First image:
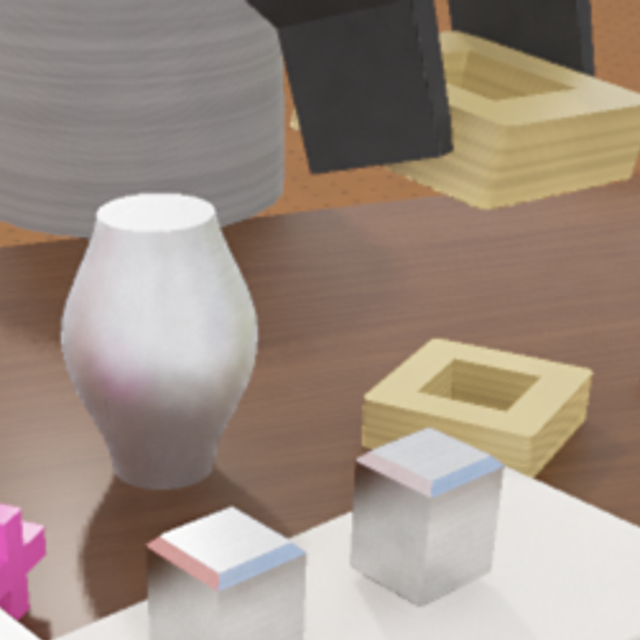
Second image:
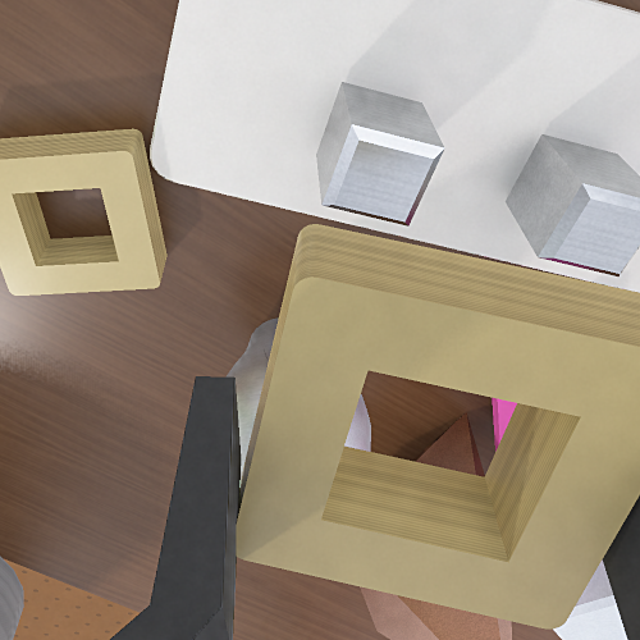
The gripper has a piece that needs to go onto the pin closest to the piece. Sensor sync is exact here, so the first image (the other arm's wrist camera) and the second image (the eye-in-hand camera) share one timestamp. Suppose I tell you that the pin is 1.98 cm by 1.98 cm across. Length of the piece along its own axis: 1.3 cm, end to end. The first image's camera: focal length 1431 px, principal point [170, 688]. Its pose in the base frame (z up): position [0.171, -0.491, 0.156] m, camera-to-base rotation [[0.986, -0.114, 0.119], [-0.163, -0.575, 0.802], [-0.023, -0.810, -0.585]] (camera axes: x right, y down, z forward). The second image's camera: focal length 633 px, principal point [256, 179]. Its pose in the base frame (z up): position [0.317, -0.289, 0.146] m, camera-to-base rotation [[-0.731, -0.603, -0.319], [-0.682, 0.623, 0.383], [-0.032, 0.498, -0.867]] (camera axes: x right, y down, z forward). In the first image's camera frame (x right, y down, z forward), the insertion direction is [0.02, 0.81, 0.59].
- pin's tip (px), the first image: [430, 453]
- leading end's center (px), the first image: [461, 152]
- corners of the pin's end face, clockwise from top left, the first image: [371, 451], [429, 427], [490, 455], [431, 480]
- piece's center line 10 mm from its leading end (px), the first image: [476, 90]
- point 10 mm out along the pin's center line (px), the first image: [435, 404]
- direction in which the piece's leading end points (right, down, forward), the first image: [-0.13, 0.79, 0.60]
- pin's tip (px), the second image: [382, 182]
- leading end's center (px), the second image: [426, 395]
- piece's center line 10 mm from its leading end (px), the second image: [438, 454]
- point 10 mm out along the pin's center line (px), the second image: [390, 208]
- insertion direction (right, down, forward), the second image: [0.03, -0.50, 0.87]
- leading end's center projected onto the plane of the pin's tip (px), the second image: [373, 184]
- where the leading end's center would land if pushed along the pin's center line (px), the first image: [433, 448]
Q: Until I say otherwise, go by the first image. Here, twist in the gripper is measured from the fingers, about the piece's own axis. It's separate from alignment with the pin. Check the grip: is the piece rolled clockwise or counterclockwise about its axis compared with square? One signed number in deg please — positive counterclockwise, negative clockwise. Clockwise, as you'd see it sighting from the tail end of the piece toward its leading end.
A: -10
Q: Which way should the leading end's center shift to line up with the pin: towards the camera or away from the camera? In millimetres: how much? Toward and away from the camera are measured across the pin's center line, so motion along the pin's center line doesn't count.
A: 2 mm towards
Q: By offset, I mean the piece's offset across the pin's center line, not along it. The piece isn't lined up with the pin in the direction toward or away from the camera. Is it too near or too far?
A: Too far
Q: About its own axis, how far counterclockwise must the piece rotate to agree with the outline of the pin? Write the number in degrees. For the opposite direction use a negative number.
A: -5
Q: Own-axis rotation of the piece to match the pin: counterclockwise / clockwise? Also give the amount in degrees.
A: 5 deg clockwise
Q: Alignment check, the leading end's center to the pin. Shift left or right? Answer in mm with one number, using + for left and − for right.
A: 0
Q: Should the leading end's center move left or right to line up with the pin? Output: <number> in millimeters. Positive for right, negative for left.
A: 0
